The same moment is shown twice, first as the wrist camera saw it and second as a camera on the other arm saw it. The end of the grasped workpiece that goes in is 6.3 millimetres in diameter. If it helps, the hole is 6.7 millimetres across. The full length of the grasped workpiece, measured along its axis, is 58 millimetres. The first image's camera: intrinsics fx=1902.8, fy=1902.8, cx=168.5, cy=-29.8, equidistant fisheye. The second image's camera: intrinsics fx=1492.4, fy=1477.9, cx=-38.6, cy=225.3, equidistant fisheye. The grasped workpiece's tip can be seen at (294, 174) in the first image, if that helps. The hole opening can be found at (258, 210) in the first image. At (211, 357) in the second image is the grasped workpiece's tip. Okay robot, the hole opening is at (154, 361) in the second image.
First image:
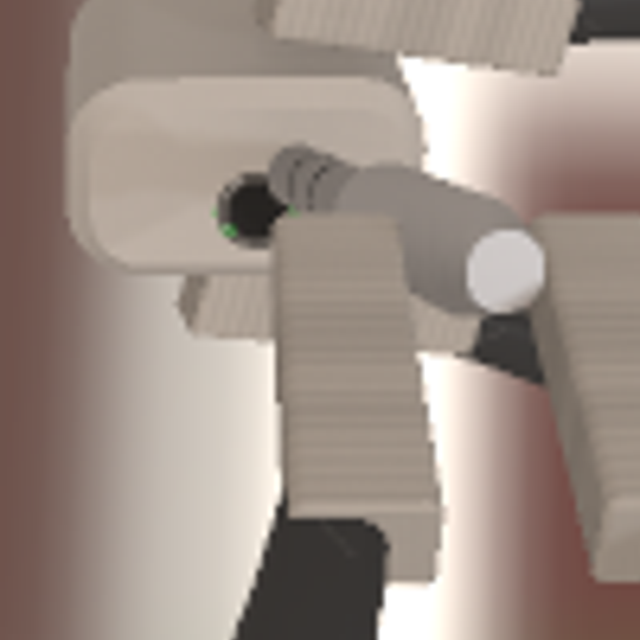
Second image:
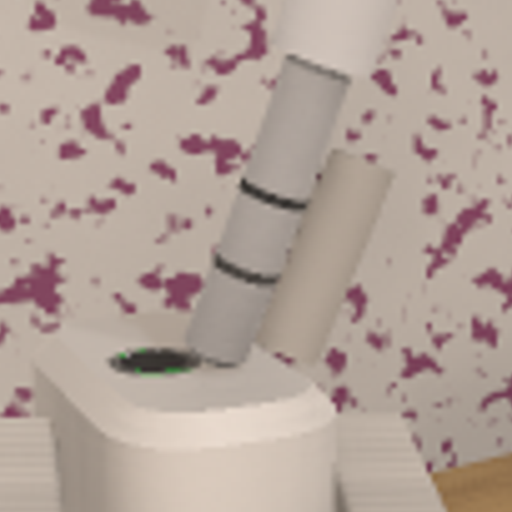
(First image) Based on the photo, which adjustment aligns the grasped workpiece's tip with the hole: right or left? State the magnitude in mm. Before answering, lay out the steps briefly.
Tip at (294, 174), hole at (258, 210)
Gap along the axis ≈ 0.9 mm
Pushed straight in, it lands at (293, 170)
Its miss has a component of 42.7 px right
Scale that way ≈ 9.75 px/mm
Offset = 42.7 / 9.75 = 4.4 mm
Final answer: Left, 4.4 mm
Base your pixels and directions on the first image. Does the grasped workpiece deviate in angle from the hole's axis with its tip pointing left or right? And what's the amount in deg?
Left, 13°
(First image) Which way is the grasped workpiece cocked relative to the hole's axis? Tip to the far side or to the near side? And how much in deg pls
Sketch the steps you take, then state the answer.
Tip at (294, 174)
50 mm back along its center line: (467, 253)
If it were straight, that would be at (355, 441)
The difference has a component of 140.4 px to the near side
At about 10.95 px/mm, that's 140.4 / 10.95 = 12.8 mm
Its back end leans asin(12.8 / 50) = 15° that way, so its tip points to the far side
Final answer: Far side, 15°
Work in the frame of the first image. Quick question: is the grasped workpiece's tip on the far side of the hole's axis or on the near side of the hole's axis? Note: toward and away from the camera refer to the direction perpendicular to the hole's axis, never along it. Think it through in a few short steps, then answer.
The first image: tip at (294, 174), hole at (258, 210)
The second image: tip at (211, 357), hole at (154, 361)
Let g be the gap along the axis, d the offset away from the first image's camera, and s the offset to the right in the first image
s ≈ 4.4 mm
In the first image it looks -3.0 mm out along the axis: 0.45 g + 0.89 d - 0.02 s = -3.0
In the second image it looks 0.3 mm out along the axis: 0.95 g - 0.16 d - 0.26 s = 0.3
Solving: g = 0.9 mm, d = -3.7 mm
Final answer: Near side
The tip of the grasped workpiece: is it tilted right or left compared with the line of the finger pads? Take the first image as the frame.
Left
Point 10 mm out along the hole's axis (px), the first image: (266, 255)
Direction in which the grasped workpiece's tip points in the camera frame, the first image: [-0.20, -0.02, 0.98]
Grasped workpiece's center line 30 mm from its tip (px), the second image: (321, 59)
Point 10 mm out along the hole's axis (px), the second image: (152, 260)
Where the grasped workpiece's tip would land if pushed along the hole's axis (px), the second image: (211, 366)
